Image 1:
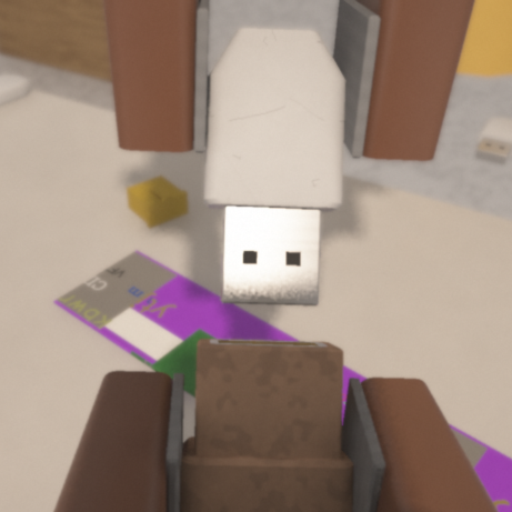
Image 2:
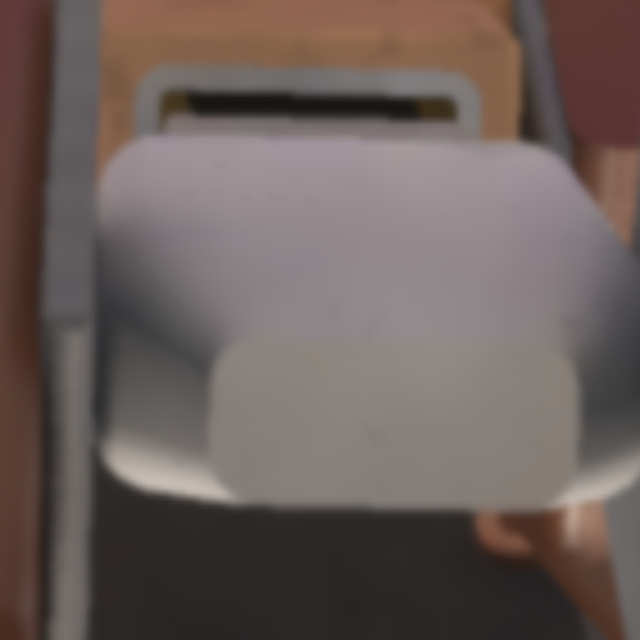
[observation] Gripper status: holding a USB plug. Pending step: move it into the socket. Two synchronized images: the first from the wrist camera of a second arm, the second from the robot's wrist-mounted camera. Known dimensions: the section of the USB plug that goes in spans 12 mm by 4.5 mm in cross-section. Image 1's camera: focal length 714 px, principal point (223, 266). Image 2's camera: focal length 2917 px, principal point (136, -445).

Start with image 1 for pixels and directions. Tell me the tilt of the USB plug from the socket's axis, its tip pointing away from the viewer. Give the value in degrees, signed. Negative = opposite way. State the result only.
0
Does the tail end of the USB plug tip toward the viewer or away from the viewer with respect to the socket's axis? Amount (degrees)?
0 deg
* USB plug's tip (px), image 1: (268, 304)
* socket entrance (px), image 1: (267, 343)
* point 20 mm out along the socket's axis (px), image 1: (271, 183)
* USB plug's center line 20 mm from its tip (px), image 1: (273, 144)
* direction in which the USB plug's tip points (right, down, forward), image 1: [-0.03, 1.00, -0.01]
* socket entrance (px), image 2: (307, 151)
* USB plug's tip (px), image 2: (315, 175)
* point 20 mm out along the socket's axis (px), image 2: (343, 261)
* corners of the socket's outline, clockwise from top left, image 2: (159, 88), (458, 95), (455, 214), (156, 206)
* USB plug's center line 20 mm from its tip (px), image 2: (354, 301)
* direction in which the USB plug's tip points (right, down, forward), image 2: [0.00, 0.01, 1.00]
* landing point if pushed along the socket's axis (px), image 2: (307, 151)
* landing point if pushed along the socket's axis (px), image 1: (267, 343)
